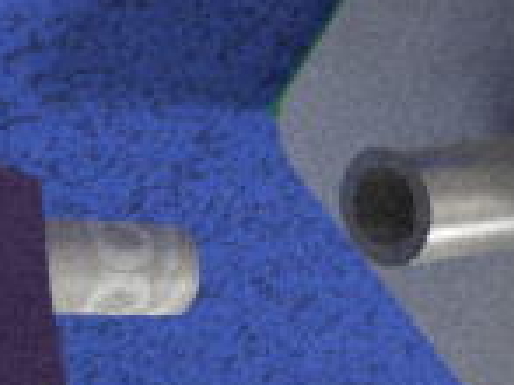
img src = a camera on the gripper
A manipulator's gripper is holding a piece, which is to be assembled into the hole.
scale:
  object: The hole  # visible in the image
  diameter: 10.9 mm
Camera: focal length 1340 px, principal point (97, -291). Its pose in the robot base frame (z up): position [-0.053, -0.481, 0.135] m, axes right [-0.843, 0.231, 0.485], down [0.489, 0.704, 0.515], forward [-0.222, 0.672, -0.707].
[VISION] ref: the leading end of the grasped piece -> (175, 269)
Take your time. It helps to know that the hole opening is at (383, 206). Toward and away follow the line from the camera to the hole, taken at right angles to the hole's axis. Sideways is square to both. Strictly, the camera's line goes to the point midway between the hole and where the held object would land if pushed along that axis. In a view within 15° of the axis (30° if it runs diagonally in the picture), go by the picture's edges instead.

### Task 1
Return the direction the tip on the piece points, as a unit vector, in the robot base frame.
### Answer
[-0.67, 0.73, 0.14]
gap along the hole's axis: 40.3 mm
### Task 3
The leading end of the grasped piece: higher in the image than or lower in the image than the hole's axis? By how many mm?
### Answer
lower, 4.2 mm
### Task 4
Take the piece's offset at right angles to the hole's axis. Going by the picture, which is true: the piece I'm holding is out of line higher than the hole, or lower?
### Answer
lower
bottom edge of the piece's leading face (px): (177, 313)
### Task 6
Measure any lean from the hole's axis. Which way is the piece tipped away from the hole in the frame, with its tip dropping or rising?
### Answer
dropping
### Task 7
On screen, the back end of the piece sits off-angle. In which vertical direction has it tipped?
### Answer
Up
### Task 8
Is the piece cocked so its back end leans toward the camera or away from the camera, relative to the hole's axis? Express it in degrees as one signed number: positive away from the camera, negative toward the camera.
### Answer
3
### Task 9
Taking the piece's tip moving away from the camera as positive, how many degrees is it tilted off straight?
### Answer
-3°
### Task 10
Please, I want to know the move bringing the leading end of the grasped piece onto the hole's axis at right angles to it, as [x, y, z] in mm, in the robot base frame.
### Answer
[-3.2, -3.2, -1.9]
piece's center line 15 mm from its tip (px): (78, 265)
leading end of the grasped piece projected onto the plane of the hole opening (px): (376, 238)
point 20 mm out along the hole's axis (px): (291, 217)
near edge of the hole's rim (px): (414, 201)
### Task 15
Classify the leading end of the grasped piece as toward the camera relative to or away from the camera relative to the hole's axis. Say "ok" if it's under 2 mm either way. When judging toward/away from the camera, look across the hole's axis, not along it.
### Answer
away
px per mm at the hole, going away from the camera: 5.5
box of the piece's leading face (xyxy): [150, 226, 201, 313]
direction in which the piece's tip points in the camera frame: [0.80, 0.25, 0.54]
